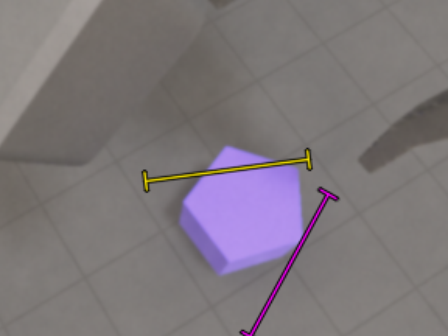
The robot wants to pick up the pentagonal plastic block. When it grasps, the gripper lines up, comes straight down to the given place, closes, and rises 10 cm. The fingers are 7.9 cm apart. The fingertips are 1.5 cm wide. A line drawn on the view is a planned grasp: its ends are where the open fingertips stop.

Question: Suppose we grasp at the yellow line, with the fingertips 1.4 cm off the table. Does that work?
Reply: No
